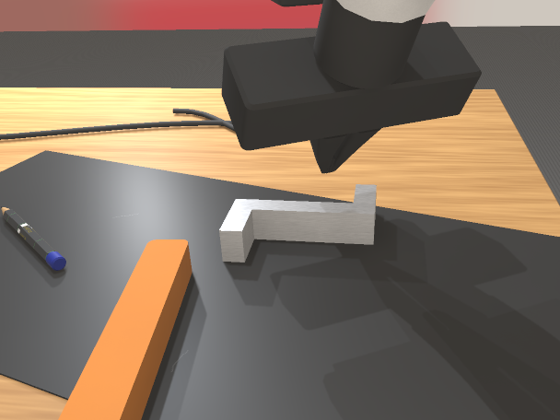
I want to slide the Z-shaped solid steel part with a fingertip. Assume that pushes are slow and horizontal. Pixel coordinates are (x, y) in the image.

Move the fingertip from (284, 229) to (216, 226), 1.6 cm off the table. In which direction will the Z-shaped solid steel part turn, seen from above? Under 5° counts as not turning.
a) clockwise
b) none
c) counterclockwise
a

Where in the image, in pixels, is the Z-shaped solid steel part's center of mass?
(303, 221)

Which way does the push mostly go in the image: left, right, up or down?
left
